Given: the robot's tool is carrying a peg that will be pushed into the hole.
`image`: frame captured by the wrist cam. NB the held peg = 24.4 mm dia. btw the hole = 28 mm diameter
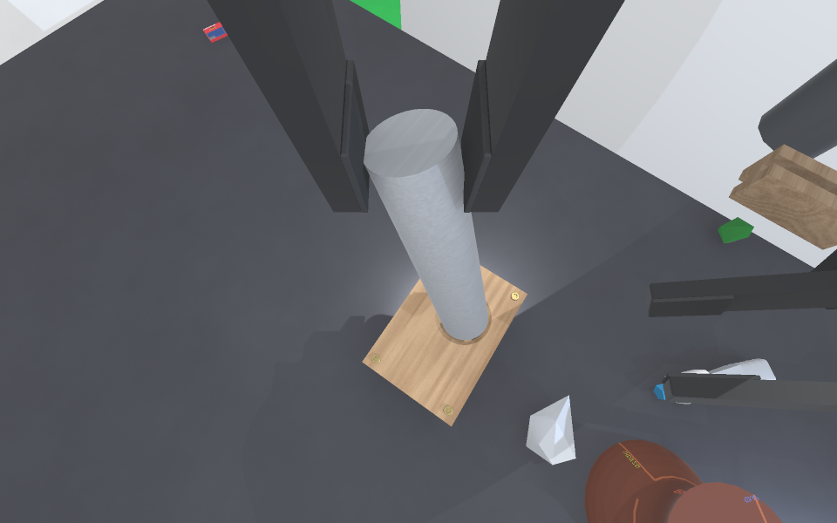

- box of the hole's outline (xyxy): [438, 292, 487, 341]
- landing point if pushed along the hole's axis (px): [461, 321]
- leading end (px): [464, 317]

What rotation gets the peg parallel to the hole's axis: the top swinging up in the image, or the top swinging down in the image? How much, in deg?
down, 13 degrees

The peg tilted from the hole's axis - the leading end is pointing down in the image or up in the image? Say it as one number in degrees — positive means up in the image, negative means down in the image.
-13
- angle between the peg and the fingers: 22 degrees

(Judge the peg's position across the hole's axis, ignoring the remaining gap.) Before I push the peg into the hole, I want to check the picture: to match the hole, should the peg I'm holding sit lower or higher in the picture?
higher

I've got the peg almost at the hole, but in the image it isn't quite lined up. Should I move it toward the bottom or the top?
top
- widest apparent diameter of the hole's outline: 50 px
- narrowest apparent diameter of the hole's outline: 48 px
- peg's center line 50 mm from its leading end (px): [450, 271]
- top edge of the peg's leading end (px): [464, 296]
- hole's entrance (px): [463, 316]
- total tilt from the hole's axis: 19 degrees
